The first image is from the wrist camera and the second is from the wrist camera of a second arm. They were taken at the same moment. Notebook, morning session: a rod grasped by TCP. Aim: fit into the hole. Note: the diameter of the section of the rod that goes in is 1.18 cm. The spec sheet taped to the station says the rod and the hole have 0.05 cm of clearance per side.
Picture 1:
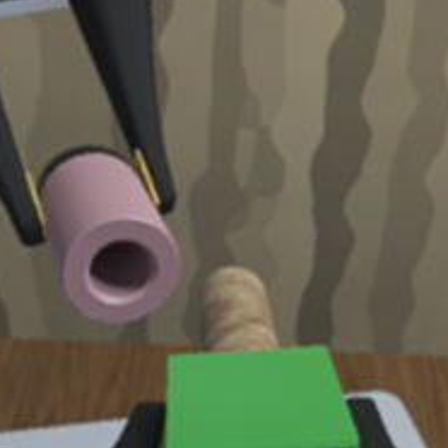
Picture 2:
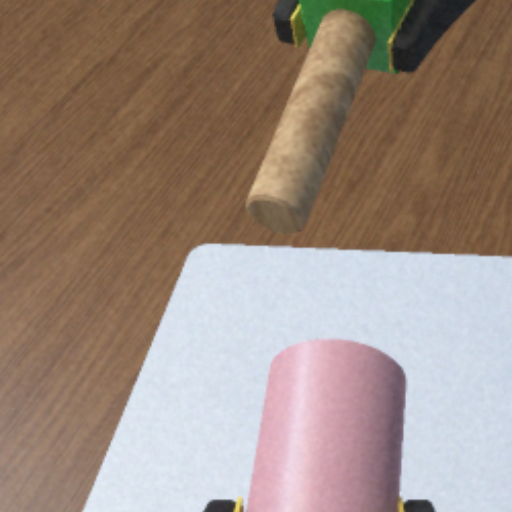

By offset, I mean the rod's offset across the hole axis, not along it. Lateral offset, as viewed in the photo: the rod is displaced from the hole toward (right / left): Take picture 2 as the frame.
Left
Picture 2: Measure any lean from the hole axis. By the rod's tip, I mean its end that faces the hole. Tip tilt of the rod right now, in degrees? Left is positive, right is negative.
+11°
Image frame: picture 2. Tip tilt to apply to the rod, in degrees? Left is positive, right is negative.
-11°
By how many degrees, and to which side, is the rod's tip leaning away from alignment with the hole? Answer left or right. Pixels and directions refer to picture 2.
11 degrees, left
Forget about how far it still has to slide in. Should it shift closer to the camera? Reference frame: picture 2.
No
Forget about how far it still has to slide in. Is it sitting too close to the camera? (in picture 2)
Yes
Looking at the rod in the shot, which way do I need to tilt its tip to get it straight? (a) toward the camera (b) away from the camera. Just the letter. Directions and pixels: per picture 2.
a
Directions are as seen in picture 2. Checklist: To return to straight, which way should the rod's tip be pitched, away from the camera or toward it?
The tip should be pitched 12° toward the camera.
